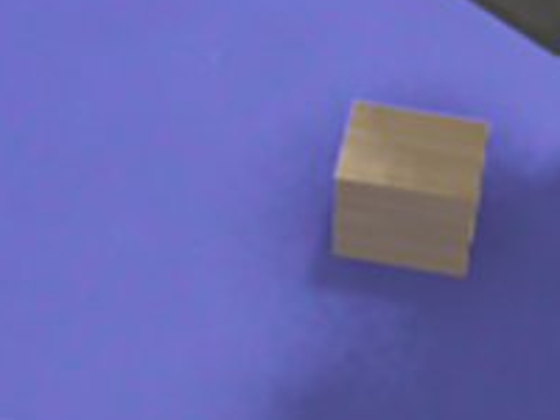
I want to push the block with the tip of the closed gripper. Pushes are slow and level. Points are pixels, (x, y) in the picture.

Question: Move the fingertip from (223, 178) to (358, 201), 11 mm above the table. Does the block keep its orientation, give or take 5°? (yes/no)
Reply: yes
